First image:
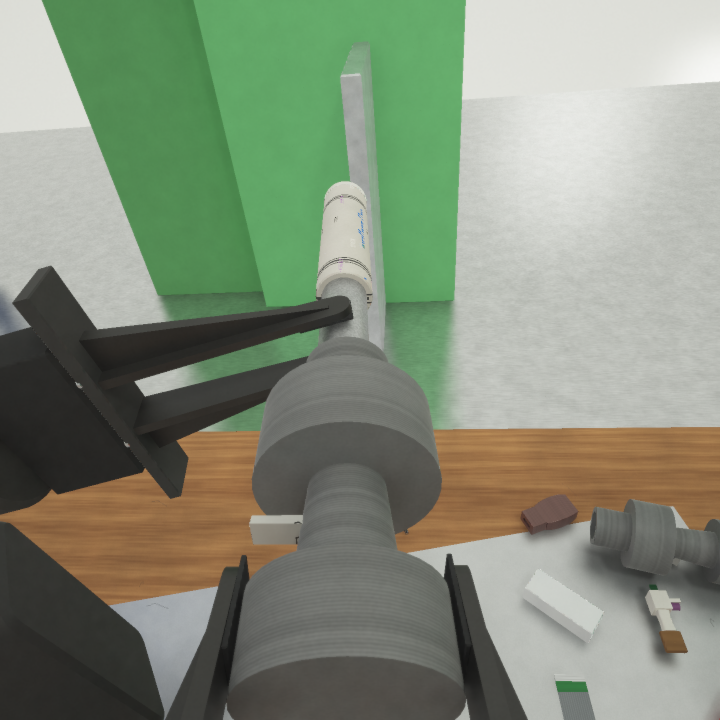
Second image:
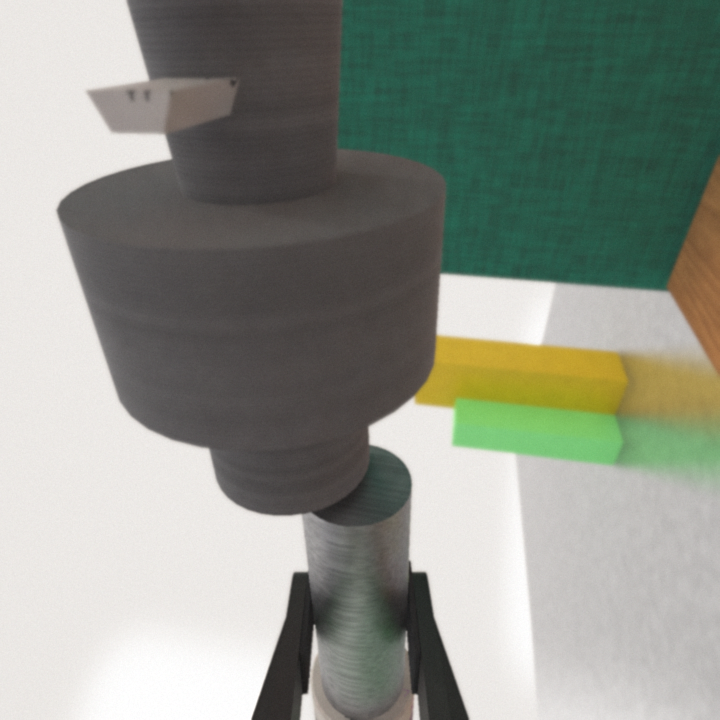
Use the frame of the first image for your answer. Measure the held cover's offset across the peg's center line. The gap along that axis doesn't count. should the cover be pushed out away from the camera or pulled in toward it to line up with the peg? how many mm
pushed out away from the camera, 11.8 mm
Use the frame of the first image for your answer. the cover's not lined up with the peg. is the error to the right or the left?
to the right
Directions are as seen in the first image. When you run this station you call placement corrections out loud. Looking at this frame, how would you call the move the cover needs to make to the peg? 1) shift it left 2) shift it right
1
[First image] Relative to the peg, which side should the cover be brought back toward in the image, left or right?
Left
